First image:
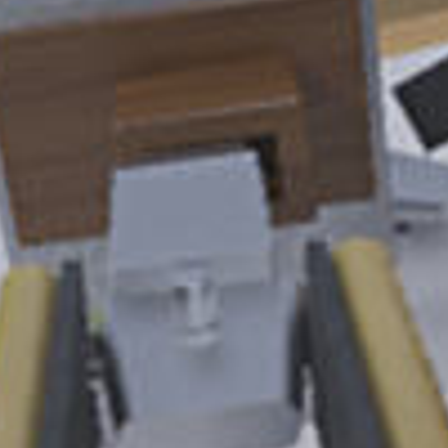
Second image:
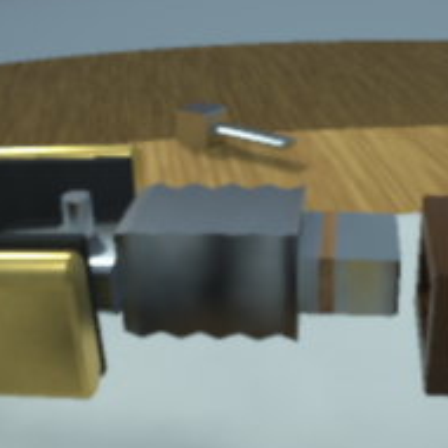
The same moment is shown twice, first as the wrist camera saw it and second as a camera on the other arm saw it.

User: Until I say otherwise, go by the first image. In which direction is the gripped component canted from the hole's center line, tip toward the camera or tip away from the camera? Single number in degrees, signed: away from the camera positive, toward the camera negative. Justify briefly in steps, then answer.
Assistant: Tip at (189, 175)
50 mm back along its center line: (206, 388)
If it were straight, that would be at (206, 386)
The difference has a component of 2.8 px away from the camera
At about 8.8 px/mm, that's 2.8 / 8.8 = 0.3 mm
Its back end leans asin(0.3 / 50) = 0° that way
Answer: 0
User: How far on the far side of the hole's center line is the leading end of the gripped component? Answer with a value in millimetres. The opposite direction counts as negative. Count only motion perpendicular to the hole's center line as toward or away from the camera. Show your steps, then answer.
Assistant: The first image: tip at (189, 175), hole at (216, 175)
The second image: tip at (397, 263), hole at (423, 289)
Let g be the gap along the axis, d the offset away from the first image's camera, and s the offset to the right in the first image
s ≈ -3.6 mm
In the first image it looks -0.5 mm out along the axis: 0.41 g + 0.91 d + 0.02 s = -0.5
In the second image it looks 3.7 mm out along the axis: 1.0 g + 0.05 d - 0.08 s = 3.7
Solving: g = 3.5 mm, d = -2.1 mm
Answer: -2.1
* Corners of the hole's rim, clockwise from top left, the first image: (146, 150), (276, 131), (285, 200), (157, 218)
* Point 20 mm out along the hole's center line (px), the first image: (225, 243)
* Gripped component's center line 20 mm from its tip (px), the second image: (251, 259)
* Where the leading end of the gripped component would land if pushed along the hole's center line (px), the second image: (423, 264)
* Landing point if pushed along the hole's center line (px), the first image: (188, 165)
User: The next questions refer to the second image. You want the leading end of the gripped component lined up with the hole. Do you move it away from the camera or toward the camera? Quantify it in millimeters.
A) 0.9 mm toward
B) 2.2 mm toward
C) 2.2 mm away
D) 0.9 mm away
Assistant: B
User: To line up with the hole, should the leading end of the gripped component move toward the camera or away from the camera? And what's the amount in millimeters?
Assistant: 2.2 mm toward
